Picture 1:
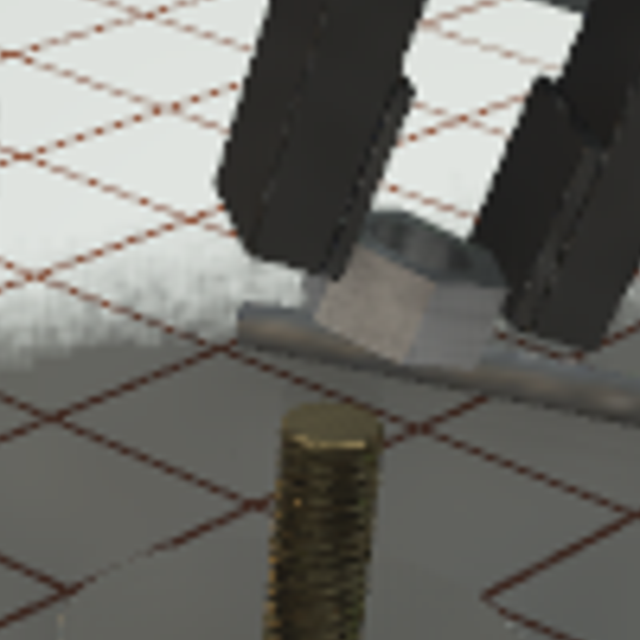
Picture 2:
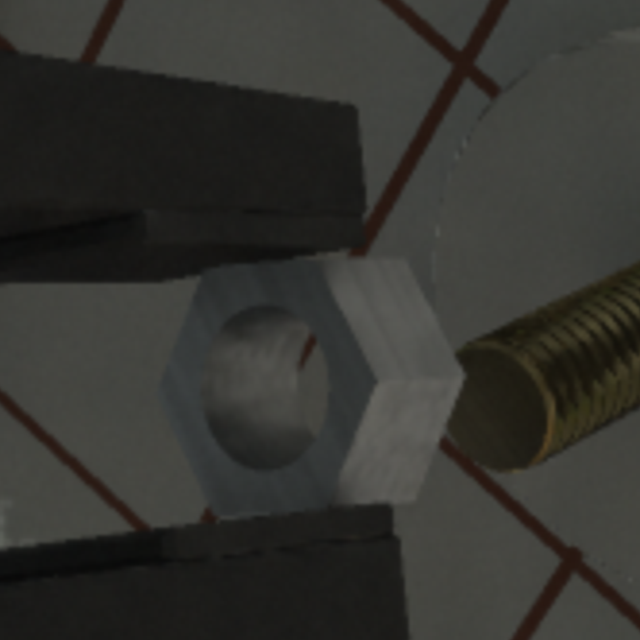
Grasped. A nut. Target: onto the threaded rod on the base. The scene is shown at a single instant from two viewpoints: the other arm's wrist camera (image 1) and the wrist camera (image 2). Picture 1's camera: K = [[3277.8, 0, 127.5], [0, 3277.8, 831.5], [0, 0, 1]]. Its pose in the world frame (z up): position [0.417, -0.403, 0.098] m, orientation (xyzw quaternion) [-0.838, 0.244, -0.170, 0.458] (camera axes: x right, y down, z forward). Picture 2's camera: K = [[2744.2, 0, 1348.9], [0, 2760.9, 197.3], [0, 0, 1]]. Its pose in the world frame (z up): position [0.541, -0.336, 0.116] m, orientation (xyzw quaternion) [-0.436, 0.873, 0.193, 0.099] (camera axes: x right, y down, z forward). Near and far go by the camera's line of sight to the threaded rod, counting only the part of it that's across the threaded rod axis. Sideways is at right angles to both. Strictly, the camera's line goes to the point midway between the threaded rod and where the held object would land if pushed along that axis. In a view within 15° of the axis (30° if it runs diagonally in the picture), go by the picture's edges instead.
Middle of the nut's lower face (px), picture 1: [386, 328]
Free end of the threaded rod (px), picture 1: [333, 421]
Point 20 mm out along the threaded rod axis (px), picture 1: [359, 164]
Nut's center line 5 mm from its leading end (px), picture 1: [411, 267]
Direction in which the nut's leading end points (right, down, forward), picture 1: [-0.33, 0.82, 0.47]
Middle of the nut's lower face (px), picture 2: [359, 382]
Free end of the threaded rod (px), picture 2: [492, 409]
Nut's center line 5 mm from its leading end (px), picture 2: [290, 386]
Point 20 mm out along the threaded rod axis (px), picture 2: [238, 540]
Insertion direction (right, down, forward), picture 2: [0.34, -0.25, 0.91]
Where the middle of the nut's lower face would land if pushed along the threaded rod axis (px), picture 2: [434, 347]
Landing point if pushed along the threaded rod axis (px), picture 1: [377, 406]
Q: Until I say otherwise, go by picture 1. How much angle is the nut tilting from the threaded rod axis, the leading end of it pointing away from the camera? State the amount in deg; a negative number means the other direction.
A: -4
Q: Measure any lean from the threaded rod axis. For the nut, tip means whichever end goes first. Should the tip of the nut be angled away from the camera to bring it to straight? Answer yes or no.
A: yes
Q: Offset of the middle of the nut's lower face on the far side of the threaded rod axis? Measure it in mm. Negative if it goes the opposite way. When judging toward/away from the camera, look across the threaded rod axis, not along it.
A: +3.6
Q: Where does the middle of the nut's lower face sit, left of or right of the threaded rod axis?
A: Right
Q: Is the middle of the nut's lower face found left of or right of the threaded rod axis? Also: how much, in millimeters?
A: 3.2 mm right
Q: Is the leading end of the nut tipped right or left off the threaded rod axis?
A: Left
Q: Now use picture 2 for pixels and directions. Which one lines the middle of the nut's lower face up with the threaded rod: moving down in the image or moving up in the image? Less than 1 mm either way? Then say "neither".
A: Down
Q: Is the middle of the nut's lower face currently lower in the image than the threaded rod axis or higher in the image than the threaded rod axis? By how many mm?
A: 4.5 mm higher
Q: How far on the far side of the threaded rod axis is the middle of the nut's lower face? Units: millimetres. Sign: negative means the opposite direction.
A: +1.6
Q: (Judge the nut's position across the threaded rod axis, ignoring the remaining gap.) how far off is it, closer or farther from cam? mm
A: farther, 1.6 mm
